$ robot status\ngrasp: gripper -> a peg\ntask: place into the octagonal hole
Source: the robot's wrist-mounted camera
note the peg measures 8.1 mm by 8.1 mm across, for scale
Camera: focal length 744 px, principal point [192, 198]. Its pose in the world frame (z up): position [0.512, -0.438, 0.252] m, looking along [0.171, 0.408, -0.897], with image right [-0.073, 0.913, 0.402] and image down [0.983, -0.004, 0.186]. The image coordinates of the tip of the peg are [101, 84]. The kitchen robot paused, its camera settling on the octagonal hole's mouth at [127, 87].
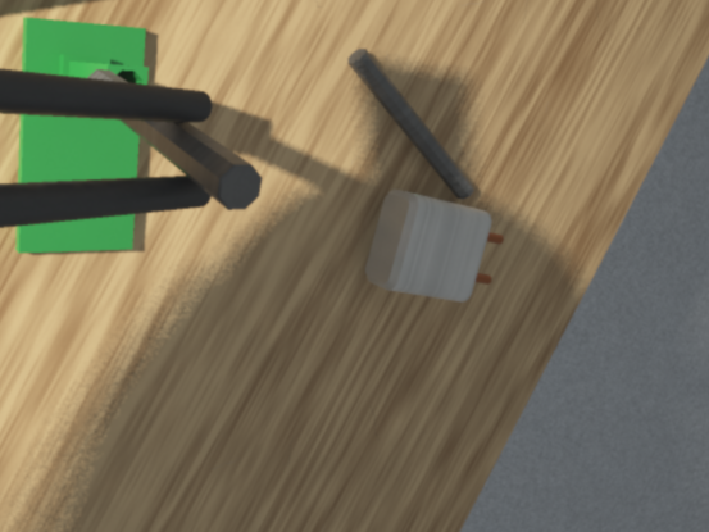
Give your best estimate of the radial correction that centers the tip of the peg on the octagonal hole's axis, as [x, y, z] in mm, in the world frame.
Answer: [0.6, 9.1, 0.0]
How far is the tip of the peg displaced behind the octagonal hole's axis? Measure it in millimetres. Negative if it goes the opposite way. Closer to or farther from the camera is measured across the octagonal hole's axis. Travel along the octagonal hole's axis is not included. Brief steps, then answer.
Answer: Leading end at [101, 84], octagonal hole at [127, 87]
Gap along the axis ≈ 4.7 mm
Pushed straight in, it lands at [96, 83]
Its miss has a component of 31.4 px toward the viewer
Scale that way ≈ 3.46 px/mm
Offset = 31.4 / 3.46 = 9.1 mm
Answer: -9.1
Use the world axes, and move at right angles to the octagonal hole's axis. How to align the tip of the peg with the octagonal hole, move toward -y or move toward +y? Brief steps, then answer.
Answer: Move toward the bottom of the picture ≈ -0.3 mm, along [1.00, -0.09, 0.00]
Move away from the viewer ≈ 9.1 mm, along [0.09, 1.00, 0.00]
y: -0.3 × -0.09 + 9.1 × 1.0 = 9.1 mm
Answer: +y
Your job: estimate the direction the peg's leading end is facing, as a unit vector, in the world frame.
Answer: [-0.16, 0.01, -0.99]
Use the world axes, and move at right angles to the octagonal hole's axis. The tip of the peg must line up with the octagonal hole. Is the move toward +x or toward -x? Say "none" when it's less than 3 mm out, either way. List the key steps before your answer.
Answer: Move toward the bottom of the picture ≈ -0.3 mm, along [1.00, -0.09, 0.00]
Move away from the viewer ≈ 9.1 mm, along [0.09, 1.00, 0.00]
x: -0.3 × 1.0 + 9.1 × 0.09 = 0.5 mm
Answer: none
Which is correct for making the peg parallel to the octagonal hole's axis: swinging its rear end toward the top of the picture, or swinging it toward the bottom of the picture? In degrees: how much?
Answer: 9 degrees up
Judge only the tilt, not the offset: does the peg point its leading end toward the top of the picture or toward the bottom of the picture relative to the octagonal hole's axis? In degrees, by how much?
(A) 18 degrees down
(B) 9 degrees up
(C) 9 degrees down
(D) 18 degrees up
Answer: B
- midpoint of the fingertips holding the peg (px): [191, 149]
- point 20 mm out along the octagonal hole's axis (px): [152, 91]
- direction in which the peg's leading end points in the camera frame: [-0.38, -0.34, 0.86]
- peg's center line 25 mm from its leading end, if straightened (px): [131, 89]
